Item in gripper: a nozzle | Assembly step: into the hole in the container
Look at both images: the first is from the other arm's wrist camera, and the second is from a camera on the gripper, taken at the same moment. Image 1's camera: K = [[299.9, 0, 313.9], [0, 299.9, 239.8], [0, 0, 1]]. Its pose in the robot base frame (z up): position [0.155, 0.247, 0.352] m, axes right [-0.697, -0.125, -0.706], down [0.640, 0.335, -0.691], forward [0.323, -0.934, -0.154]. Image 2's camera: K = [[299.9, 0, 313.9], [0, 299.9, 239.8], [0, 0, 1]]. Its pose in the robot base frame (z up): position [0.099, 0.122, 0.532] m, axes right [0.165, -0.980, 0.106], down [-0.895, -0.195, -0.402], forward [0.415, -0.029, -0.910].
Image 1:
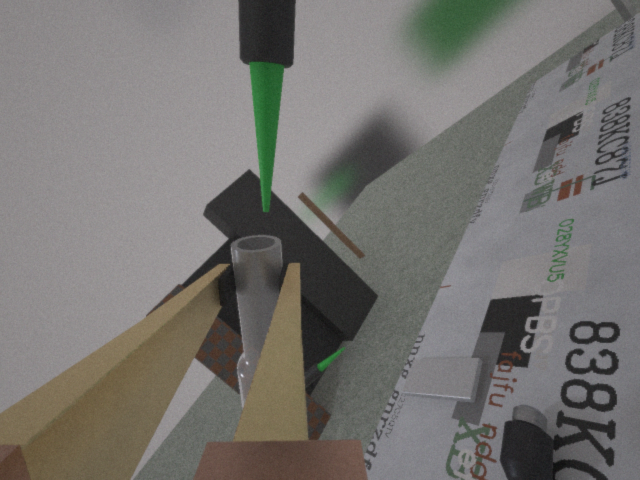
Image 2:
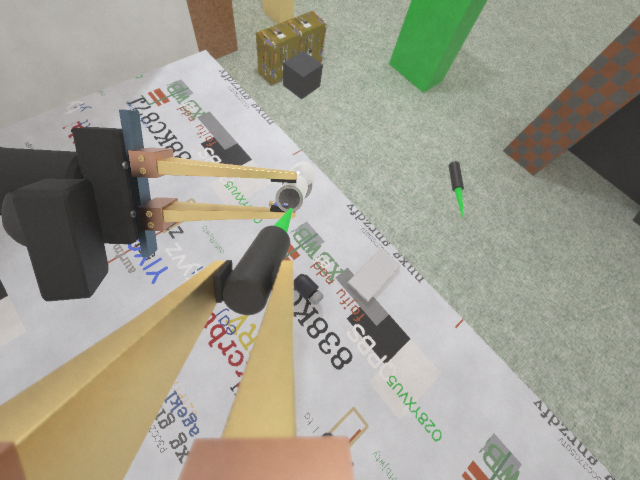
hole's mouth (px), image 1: (256, 243)
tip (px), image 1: (266, 211)
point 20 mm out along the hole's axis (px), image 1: (251, 193)
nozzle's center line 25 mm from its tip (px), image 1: (266, 145)
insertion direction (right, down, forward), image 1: [0.02, 0.94, 0.34]
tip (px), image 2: (291, 209)
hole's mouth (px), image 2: (289, 198)
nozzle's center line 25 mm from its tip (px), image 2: (283, 222)
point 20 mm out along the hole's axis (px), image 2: (285, 205)
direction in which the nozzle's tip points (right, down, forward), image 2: [0.10, -0.41, 0.90]
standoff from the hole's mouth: 12.2 mm
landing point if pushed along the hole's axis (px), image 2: (292, 205)
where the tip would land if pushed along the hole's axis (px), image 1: (268, 240)
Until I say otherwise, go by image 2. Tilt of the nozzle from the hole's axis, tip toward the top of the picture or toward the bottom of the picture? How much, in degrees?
up, 5°
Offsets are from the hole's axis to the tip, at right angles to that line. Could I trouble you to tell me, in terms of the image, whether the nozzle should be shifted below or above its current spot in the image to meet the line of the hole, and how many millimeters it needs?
Above, 4.7 mm
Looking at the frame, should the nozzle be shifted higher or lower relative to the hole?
Higher
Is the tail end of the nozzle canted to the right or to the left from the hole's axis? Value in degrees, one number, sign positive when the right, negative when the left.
-4
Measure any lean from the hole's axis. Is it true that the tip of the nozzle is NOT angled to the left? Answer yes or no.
yes
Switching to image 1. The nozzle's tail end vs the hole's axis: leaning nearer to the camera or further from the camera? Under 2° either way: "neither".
nearer
